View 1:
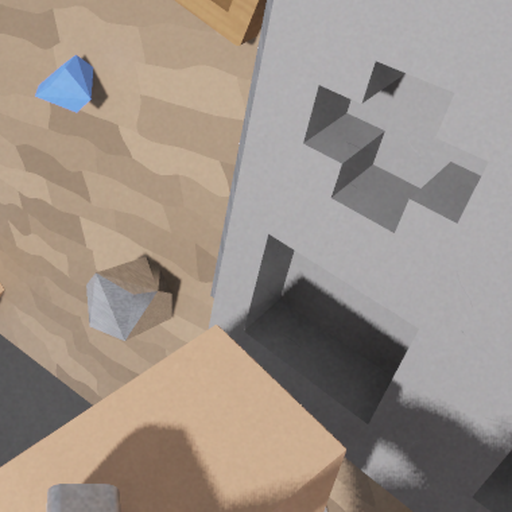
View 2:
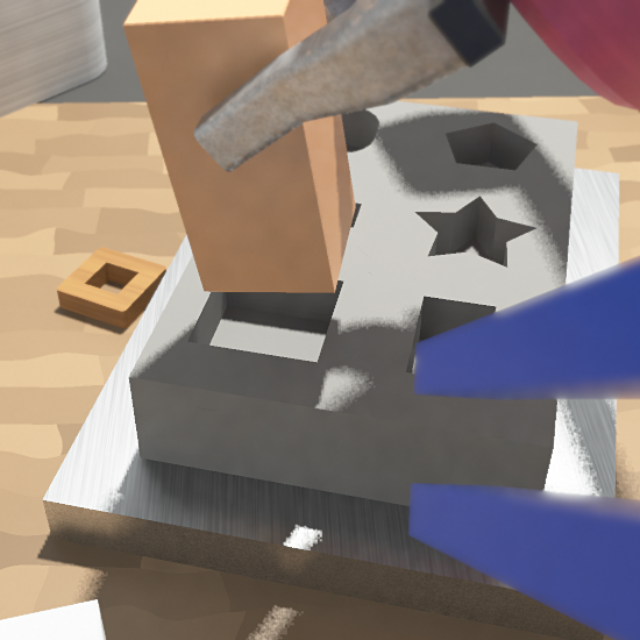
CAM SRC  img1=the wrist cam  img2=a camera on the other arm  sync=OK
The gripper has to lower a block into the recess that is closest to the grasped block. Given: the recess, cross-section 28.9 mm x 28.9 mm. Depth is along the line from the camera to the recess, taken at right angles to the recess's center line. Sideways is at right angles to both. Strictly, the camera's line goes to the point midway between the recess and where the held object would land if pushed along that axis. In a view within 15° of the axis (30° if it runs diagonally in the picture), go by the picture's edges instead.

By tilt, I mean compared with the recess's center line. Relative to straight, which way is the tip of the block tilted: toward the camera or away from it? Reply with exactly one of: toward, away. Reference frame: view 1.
toward
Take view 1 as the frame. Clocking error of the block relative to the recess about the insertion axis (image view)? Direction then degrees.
CCW 2 deg
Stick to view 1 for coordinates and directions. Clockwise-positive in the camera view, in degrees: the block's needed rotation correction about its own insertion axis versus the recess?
2°
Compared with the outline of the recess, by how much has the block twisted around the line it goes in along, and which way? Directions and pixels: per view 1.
Anticlockwise, 2°.
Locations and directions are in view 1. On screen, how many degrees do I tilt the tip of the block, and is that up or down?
7°, up
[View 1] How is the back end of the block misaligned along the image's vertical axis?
Tilted up
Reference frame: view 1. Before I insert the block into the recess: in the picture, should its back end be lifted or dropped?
Dropped
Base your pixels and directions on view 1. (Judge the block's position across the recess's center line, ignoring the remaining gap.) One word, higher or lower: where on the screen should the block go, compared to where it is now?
higher
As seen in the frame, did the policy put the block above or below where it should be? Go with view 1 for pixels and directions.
Below
